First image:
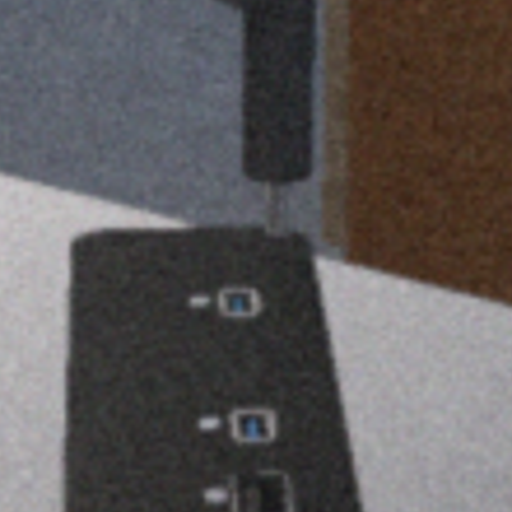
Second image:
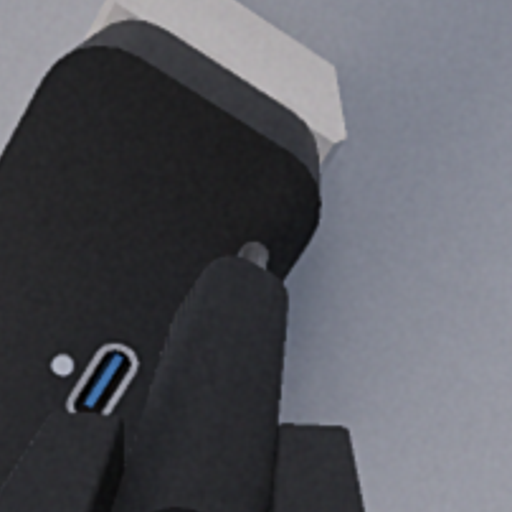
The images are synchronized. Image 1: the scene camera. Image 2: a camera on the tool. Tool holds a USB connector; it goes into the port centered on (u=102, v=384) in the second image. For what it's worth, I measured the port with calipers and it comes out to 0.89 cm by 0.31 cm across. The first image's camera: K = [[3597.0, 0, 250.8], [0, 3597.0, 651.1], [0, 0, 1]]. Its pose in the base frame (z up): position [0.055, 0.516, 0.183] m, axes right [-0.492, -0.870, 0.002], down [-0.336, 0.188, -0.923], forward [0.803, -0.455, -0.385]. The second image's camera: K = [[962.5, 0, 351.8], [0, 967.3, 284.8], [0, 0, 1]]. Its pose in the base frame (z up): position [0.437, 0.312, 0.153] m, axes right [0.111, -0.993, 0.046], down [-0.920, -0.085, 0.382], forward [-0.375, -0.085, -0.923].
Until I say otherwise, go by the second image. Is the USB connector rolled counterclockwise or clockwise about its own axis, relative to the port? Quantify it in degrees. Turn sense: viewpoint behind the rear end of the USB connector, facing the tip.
0°

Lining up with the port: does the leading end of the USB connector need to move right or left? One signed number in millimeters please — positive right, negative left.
-9.4

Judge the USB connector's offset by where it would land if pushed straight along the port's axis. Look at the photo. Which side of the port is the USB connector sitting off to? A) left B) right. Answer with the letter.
B

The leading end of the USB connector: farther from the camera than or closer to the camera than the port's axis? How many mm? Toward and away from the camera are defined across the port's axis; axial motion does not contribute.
16.8 mm closer

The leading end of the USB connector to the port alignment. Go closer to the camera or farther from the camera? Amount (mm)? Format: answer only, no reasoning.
16.8 mm farther

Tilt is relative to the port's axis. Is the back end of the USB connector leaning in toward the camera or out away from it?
away

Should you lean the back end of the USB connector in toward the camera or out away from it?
toward
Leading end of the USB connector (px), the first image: [276, 227]
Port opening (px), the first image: [238, 302]
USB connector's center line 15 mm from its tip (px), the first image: [277, 101]
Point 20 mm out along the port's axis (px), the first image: [238, 125]
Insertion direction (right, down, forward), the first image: [0.00, 0.92, 0.38]
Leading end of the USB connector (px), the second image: [237, 277]
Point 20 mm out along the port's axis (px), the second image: [54, 502]
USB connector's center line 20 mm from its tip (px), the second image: [214, 390]
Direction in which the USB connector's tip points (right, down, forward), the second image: [-0.02, -0.43, 0.90]
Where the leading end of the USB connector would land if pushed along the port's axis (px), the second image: [240, 264]
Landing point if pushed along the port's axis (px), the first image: [275, 254]

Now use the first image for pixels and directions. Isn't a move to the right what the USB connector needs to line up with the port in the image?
No

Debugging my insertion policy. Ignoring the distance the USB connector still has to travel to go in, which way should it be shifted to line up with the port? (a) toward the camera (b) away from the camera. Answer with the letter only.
a

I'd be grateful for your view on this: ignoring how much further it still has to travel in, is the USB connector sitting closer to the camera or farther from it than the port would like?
farther
